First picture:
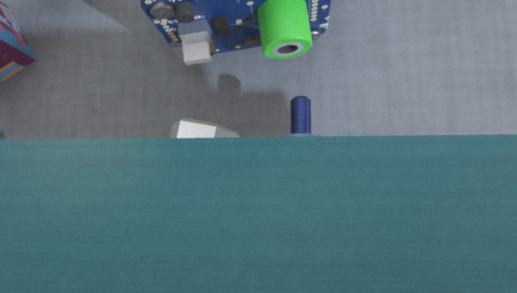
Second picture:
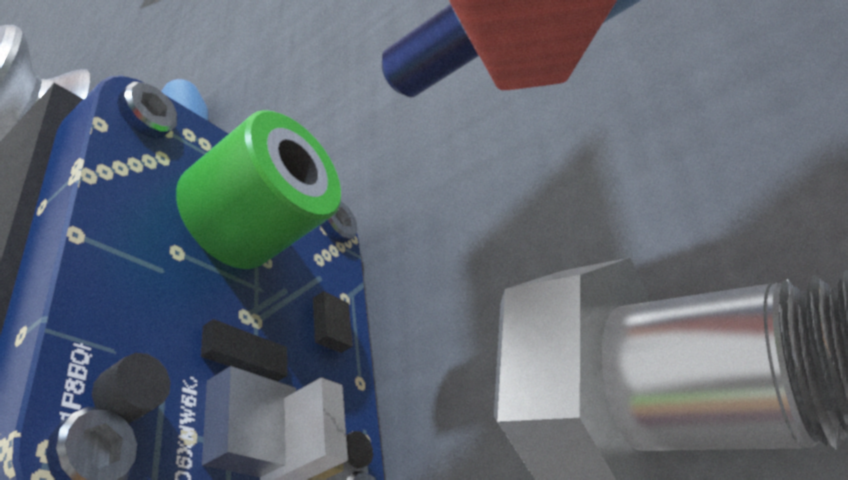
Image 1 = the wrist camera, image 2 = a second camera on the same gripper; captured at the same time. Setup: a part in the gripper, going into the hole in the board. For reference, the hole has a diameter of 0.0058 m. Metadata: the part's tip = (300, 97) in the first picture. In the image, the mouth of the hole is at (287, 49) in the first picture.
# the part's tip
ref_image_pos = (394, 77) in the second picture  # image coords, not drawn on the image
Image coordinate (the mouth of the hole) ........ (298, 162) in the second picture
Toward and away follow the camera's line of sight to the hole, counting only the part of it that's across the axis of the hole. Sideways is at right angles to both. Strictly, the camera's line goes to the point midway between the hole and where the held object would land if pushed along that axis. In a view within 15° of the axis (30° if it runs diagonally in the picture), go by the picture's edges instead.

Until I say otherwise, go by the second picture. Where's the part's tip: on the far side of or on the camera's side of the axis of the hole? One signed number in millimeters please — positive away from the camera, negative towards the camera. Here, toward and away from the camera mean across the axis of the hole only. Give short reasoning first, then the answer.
The second picture: leading end at (394, 77), hole at (298, 162)
The first picture: leading end at (300, 97), hole at (287, 49)
Let g be the gap along the axis, d the offset away from the second picture's camera, and s the offset downward in the second picture
s ≈ -0.9 mm
In the second picture it looks 12.9 mm out along the axis: 0.86 g + 0.51 d = 12.9
In the first picture it looks 1.5 mm across the axis (right is positive): 0.81 d - 0.59 s = 1.5
Solving: g = 14.3 mm, d = 1.2 mm
Final answer: 1.2

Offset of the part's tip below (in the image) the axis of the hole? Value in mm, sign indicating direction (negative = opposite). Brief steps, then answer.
Leading end at (394, 77), hole at (298, 162)
Gap along the axis ≈ 14.2 mm
Pushed straight in, it lands at (297, 152)
Its miss has a component of 8.2 px up in the image
Scale that way ≈ 9.36 px/mm
Offset = 8.2 / 9.36 = 0.9 mm
Final answer: -0.9

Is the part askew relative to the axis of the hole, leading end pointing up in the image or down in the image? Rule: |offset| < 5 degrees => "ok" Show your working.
Leading end at (394, 77)
10 mm back along its center line: (474, 23)
If it were straight, that would be at (473, 15)
The difference has a component of 6.8 px down in the image
At about 10.96 px/mm, that's 6.8 / 10.96 = 0.6 mm
Its back end leans asin(0.6 / 10) = 3° that way, so its leading end points up in the image
Final answer: ok

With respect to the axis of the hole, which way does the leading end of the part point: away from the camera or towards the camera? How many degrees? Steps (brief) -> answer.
If it were straight, the part would be seen about 70° from end-on
It's seen about 63° from end-on
Its back end leans 70 - 63 = 7° towards the camera, so its leading end points away from the camera
Final answer: 7 degrees away

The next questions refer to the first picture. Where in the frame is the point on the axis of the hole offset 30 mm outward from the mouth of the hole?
(303, 156)

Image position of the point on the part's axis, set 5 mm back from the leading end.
(300, 116)

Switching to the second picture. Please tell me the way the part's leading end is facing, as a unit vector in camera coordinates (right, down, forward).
[-0.77, 0.37, 0.52]

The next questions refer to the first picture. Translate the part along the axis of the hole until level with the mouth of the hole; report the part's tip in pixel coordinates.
(293, 48)

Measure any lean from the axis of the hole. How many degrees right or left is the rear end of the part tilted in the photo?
8° left.

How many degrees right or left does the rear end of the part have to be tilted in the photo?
8° right.
